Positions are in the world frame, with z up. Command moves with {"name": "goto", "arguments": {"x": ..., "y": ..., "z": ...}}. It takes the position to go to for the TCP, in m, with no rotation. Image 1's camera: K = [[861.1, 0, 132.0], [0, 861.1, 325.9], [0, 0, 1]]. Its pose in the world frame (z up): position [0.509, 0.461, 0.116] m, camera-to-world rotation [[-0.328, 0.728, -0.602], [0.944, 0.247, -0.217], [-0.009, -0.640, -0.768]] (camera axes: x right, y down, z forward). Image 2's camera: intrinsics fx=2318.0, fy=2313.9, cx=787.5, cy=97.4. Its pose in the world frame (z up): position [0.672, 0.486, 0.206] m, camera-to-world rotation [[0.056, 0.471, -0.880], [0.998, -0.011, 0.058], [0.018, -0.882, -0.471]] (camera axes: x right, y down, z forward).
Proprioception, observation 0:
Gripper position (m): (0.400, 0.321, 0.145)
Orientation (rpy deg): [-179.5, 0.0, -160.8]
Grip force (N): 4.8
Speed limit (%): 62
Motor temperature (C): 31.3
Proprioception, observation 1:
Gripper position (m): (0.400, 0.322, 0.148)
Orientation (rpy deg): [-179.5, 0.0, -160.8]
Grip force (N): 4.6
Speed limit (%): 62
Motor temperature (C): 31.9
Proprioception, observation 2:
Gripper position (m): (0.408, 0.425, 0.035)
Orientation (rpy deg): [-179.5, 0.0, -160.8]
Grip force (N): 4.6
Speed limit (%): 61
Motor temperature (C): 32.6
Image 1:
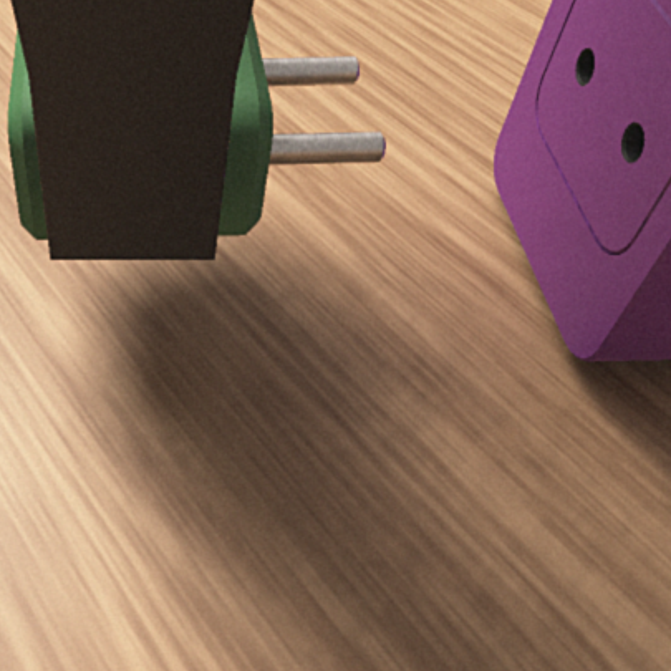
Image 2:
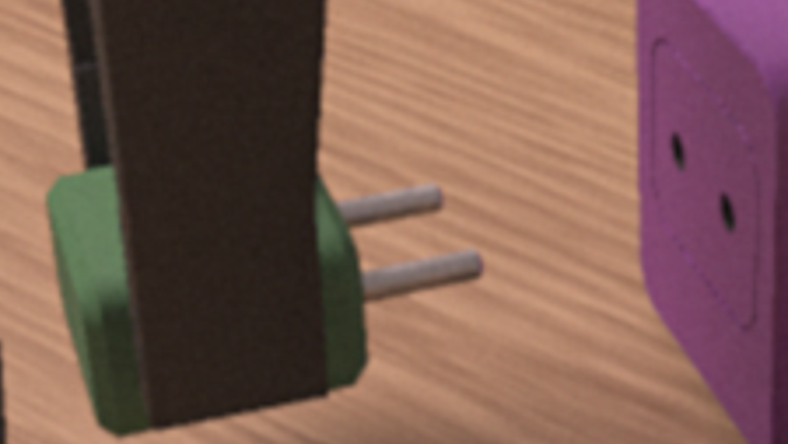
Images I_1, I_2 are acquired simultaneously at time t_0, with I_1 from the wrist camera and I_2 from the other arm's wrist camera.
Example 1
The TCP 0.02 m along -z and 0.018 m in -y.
{"name": "goto", "arguments": {"x": 0.408, "y": 0.407, "z": 0.015}}

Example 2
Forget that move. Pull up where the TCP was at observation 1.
(0.400, 0.322, 0.148)
